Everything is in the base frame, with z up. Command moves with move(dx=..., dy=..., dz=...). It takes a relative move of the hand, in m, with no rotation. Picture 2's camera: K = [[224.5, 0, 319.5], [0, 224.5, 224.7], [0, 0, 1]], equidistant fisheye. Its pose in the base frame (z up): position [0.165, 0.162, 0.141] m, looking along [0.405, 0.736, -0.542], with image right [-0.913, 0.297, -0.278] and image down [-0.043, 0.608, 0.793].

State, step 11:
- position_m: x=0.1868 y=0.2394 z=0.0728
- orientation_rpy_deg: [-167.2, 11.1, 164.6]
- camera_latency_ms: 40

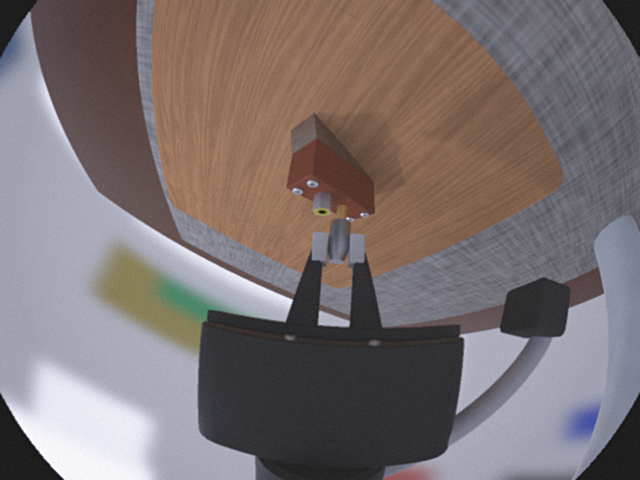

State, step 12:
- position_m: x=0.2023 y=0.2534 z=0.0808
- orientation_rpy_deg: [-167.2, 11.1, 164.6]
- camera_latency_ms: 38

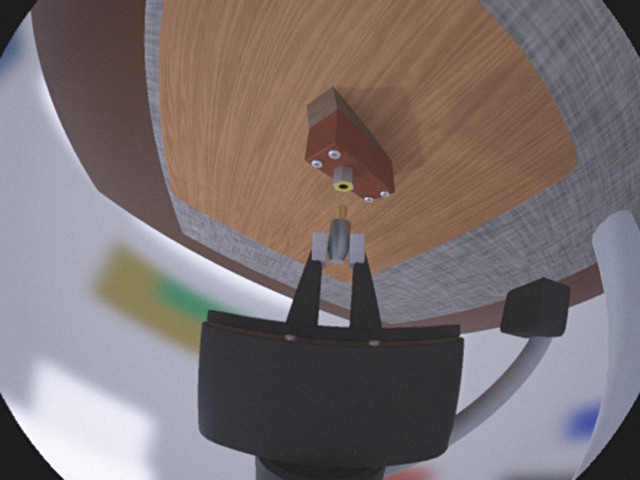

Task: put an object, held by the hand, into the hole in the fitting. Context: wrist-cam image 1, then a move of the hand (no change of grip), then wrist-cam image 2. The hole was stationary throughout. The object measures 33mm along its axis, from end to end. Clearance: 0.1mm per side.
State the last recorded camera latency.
38 ms
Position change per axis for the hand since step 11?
x=0.0155 y=0.0140 z=0.0080
